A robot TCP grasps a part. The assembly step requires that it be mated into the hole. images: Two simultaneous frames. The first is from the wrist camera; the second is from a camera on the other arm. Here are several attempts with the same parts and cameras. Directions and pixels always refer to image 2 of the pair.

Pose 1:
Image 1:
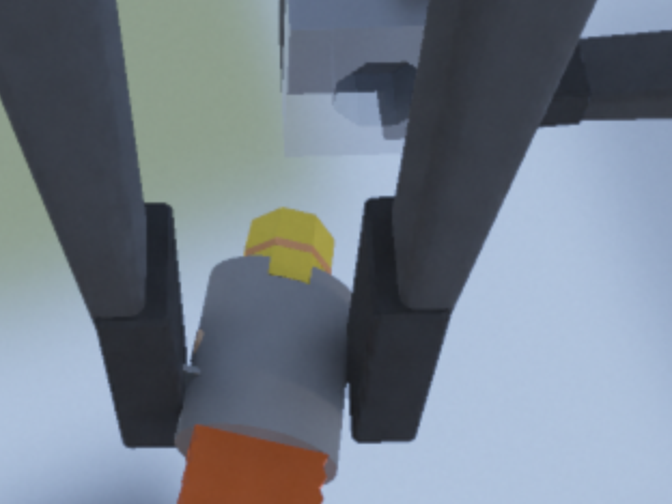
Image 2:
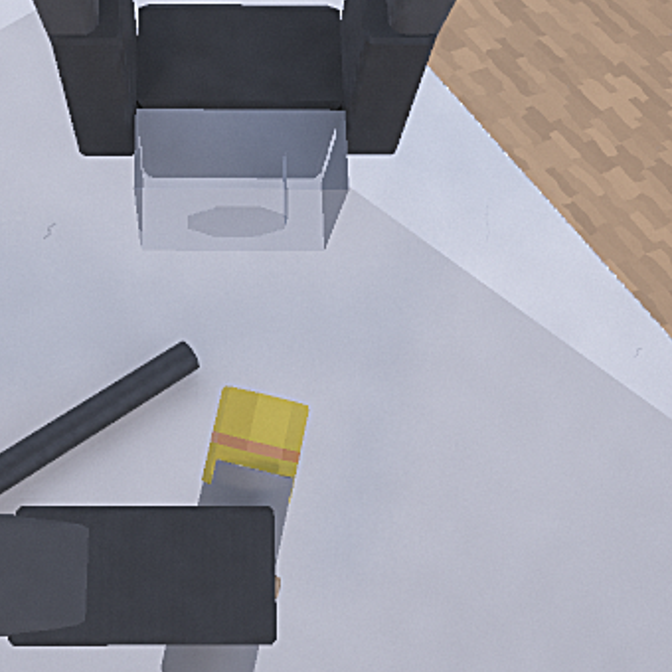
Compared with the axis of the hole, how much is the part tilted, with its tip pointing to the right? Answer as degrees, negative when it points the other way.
14

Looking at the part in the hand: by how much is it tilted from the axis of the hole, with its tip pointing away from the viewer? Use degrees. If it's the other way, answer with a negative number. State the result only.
-8
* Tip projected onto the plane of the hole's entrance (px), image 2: [263, 251]
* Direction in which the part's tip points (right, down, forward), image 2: [0.23, -0.94, 0.25]
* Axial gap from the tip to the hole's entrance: 19 mm

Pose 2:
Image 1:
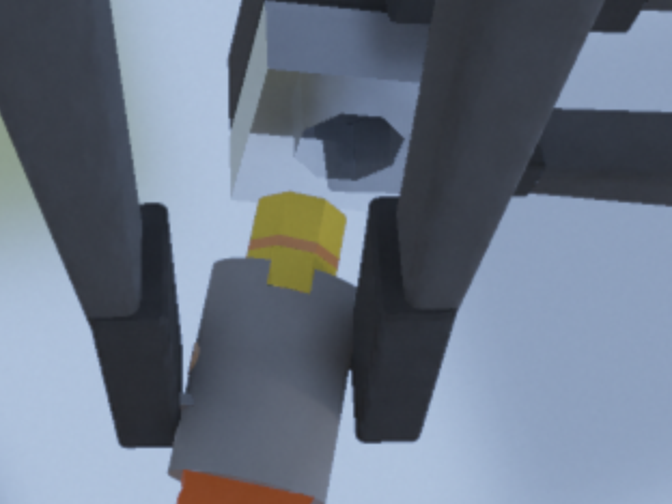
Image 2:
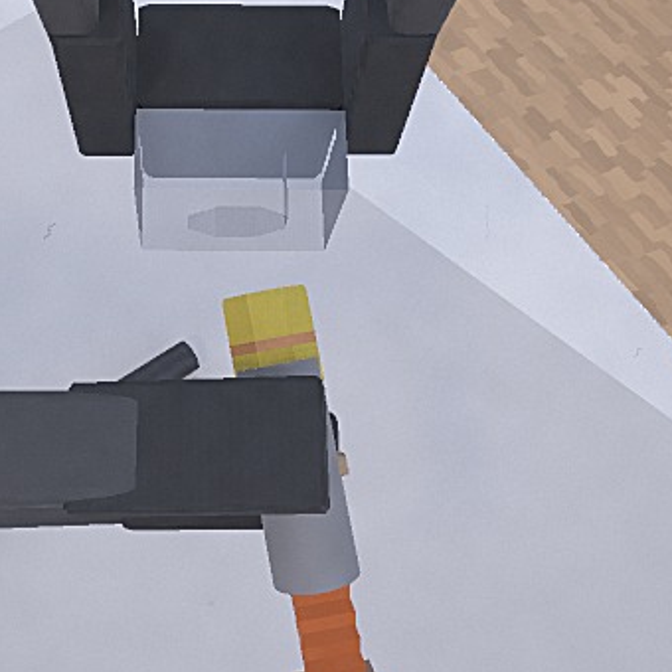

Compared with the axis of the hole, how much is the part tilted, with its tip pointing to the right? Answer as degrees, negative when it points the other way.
-10

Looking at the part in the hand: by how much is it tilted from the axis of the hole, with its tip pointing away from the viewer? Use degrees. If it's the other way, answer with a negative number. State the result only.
-11
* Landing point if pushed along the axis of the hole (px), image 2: [261, 235]
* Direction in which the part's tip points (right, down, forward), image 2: [-0.18, -0.96, 0.21]
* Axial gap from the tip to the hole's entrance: 7 mm

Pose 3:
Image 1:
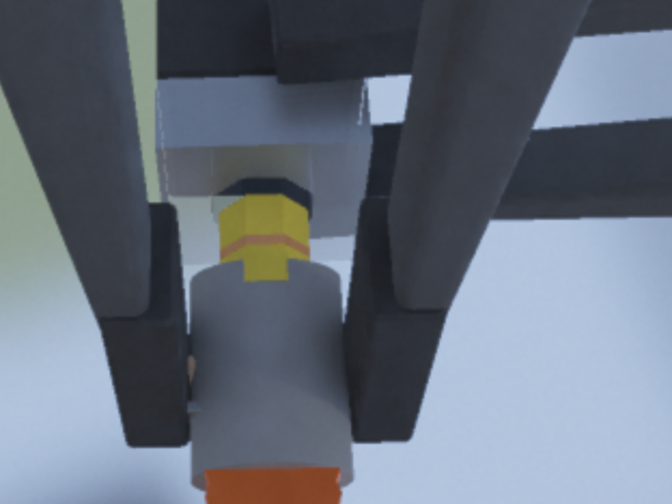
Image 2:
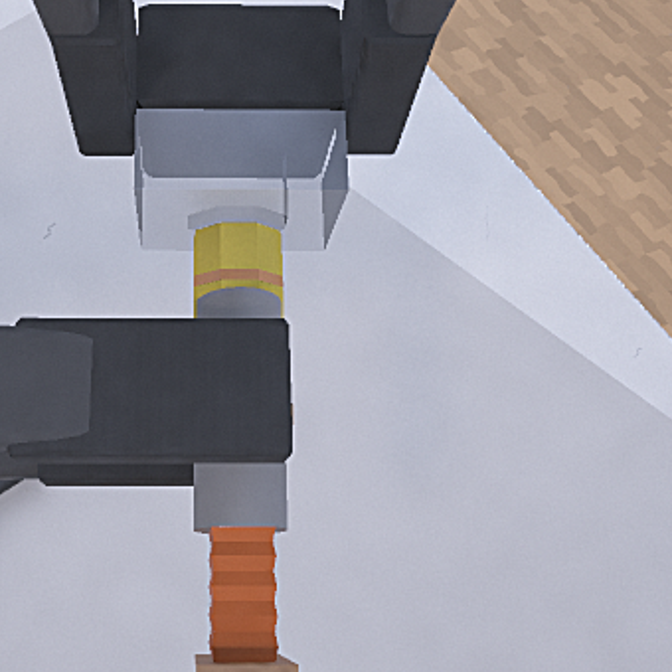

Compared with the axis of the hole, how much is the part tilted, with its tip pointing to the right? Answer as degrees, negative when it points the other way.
0

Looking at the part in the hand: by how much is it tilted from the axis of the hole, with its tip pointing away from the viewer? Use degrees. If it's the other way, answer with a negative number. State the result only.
0
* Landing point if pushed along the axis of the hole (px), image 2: [236, 222]
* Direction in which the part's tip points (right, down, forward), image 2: [0.00, -0.92, 0.40]
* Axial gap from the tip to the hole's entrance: 2 mm

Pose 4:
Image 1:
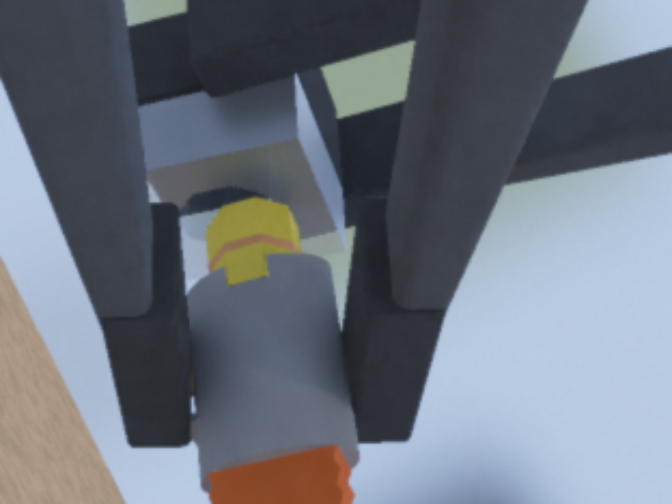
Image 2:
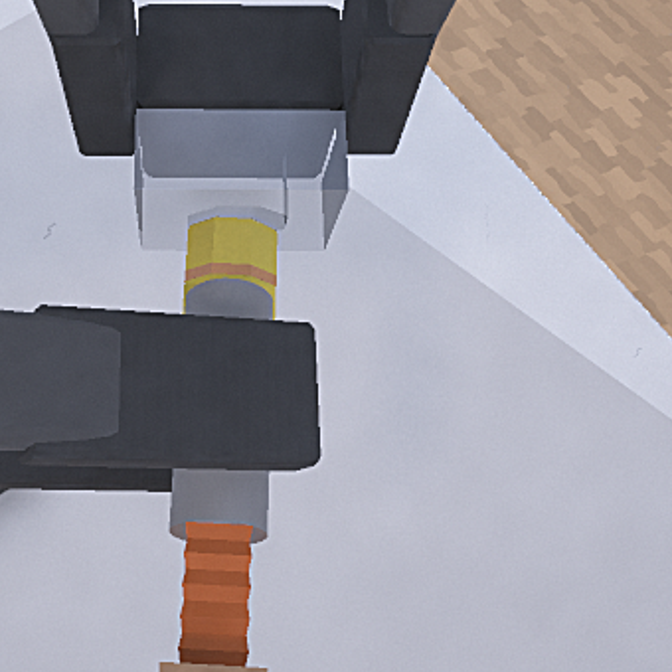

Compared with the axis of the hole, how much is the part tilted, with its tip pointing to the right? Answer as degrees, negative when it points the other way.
3

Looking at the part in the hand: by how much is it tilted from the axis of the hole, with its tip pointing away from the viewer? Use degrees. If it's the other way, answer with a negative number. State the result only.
5
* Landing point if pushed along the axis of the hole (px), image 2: [232, 214]
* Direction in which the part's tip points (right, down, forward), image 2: [0.05, -0.88, 0.47]
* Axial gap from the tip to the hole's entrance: 2 mm

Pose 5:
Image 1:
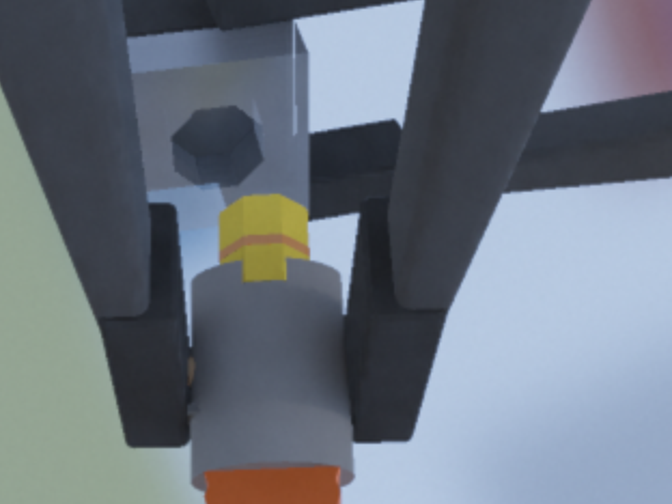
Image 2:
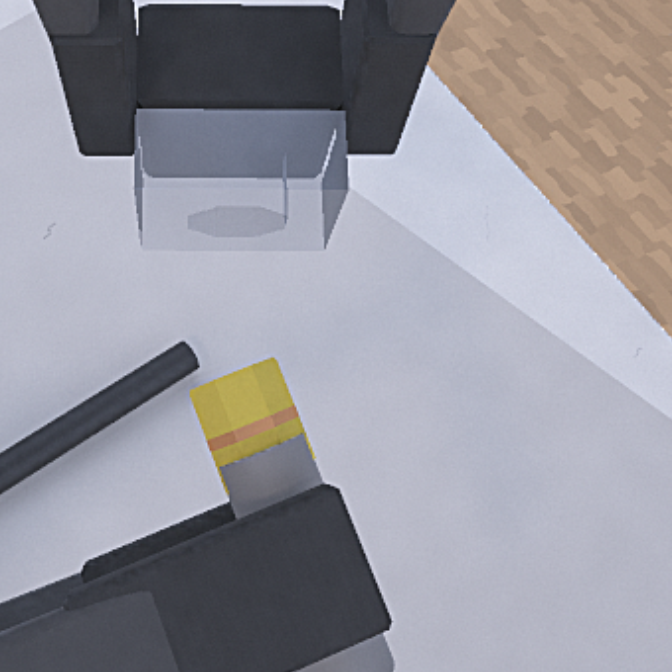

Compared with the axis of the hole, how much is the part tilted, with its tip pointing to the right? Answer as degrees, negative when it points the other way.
-21

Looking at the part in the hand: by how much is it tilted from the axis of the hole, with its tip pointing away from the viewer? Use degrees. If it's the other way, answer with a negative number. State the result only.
-9
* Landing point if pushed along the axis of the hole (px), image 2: [230, 214]
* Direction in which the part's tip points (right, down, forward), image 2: [-0.36, -0.90, 0.23]
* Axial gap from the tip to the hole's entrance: 19 mm
